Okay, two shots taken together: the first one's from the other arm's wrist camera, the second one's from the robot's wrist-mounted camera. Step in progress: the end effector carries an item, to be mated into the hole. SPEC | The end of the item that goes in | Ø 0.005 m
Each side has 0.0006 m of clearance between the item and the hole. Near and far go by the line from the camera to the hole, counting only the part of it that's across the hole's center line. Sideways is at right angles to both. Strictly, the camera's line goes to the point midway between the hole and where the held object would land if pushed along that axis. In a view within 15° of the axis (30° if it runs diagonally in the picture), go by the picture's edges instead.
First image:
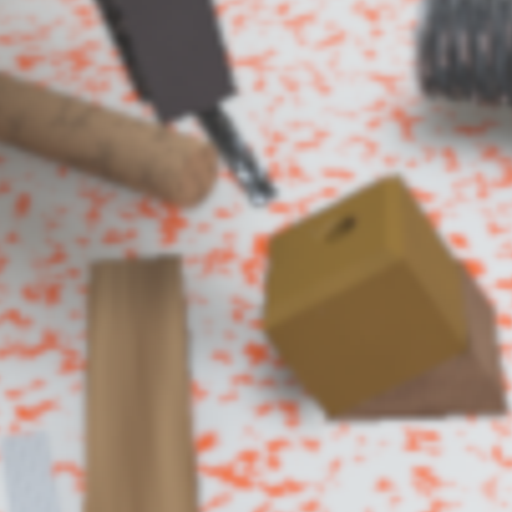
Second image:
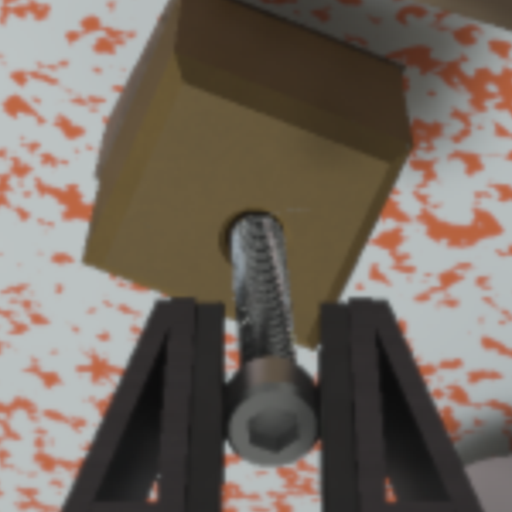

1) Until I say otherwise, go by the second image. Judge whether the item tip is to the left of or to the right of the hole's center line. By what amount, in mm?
0.3 mm right

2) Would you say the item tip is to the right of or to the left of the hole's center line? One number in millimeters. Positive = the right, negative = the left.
0.3

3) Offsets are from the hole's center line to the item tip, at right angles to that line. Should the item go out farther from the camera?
Yes

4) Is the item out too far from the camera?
No

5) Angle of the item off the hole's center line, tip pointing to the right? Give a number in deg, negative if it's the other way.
-3

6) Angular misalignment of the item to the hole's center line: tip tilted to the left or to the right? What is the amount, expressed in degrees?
3 deg left
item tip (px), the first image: [266, 199]
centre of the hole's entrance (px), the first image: [337, 228]
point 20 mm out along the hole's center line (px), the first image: [270, 131]
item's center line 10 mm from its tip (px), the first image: [232, 148]
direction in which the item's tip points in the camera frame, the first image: [0.46, 0.79, 0.41]
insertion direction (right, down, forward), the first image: [0.45, 0.76, 0.46]
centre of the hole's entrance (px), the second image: [254, 239]
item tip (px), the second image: [257, 236]
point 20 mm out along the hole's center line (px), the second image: [252, 350]
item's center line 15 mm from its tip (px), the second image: [265, 326]
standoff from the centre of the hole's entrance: 11.1 mm
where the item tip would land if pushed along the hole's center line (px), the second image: [258, 181]
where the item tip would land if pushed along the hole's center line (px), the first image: [304, 252]
